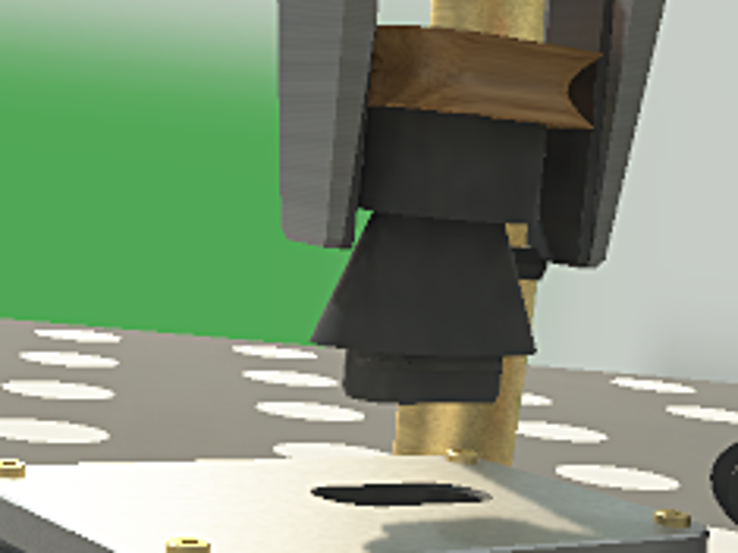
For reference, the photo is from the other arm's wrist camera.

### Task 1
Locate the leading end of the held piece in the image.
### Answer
[421, 398]
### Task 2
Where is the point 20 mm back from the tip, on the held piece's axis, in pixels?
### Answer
[437, 241]
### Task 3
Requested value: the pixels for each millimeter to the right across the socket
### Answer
7.8
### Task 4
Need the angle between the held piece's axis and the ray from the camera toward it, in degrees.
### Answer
83
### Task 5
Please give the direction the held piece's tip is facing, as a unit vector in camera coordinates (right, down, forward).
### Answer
[-0.10, 0.99, -0.03]
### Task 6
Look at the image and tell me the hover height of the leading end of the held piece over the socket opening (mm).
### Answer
12.5
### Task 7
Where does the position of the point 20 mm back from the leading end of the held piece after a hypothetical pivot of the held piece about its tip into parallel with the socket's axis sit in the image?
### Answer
[437, 241]
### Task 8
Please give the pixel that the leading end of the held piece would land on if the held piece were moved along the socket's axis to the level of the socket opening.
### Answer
[411, 497]
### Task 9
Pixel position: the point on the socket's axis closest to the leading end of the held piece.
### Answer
[413, 395]
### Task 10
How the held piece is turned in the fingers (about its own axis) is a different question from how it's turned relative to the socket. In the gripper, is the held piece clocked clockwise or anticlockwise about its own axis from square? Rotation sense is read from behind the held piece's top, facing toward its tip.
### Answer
anticlockwise
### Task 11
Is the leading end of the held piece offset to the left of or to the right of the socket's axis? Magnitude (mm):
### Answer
1.1 mm right
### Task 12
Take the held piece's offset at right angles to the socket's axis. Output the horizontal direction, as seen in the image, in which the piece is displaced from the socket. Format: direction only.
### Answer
right
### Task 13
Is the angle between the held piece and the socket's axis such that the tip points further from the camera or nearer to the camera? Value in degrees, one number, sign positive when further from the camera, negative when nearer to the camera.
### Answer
0
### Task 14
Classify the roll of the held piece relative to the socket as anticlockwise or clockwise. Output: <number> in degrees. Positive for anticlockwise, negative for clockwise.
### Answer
1
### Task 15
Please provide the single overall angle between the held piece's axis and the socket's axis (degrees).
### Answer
0
